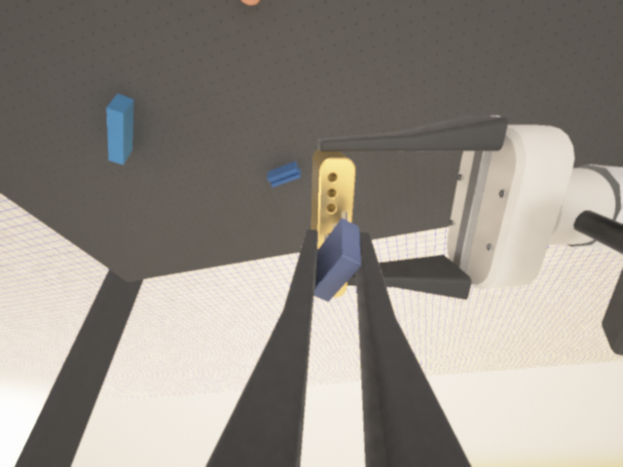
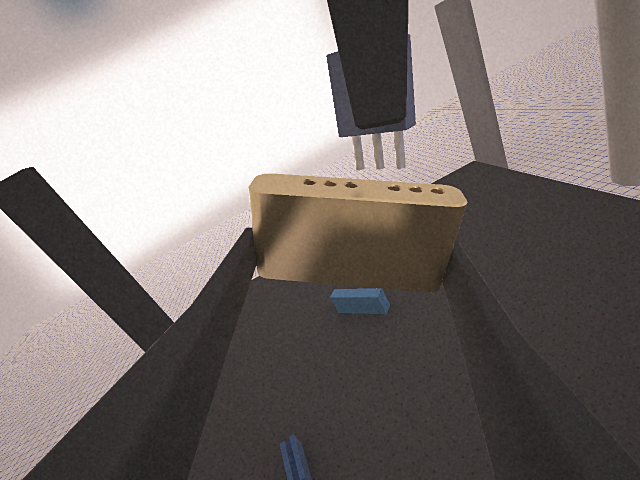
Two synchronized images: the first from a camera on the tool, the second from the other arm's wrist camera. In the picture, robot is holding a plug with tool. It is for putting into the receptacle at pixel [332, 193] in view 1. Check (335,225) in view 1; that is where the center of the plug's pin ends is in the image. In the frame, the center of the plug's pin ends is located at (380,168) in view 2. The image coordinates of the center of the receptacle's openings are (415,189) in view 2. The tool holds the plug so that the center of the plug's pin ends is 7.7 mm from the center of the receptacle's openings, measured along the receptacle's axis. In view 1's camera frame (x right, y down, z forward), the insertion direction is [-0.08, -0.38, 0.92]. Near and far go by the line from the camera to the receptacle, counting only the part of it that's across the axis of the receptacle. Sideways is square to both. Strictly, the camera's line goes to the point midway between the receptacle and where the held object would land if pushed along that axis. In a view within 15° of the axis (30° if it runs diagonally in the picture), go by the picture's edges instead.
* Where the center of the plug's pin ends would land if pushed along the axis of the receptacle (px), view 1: (333,220)
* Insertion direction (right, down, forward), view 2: [-0.03, 0.83, 0.56]
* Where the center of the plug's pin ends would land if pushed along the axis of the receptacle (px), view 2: (377,187)
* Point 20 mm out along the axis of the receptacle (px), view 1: (338,205)
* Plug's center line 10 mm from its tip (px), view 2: (376,140)
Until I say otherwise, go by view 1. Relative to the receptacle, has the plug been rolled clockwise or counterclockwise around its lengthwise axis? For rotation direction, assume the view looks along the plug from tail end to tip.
Clockwise
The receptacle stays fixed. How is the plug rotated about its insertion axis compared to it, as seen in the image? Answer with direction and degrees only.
clockwise 28.1 degrees
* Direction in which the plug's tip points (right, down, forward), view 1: [0.07, -0.58, 0.81]
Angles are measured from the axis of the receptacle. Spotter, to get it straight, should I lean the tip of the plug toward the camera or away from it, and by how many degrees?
Away from the camera, 8.0°
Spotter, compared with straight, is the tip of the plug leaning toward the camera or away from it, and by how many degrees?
Toward the camera, 8.0°
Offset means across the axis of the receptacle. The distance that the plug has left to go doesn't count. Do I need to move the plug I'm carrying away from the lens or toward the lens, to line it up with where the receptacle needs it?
I need to move it toward the lens.
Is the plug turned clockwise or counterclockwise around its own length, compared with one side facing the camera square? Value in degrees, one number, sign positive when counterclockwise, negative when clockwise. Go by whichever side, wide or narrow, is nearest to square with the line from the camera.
-31.5
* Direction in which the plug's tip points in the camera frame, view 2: [0.18, 0.90, 0.40]
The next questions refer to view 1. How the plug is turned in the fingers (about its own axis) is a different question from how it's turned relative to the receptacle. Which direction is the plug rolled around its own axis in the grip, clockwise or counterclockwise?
Clockwise
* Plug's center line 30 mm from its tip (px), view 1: (335,265)
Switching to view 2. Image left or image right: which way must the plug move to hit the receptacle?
Image right
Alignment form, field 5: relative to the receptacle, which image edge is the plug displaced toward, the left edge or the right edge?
Left edge
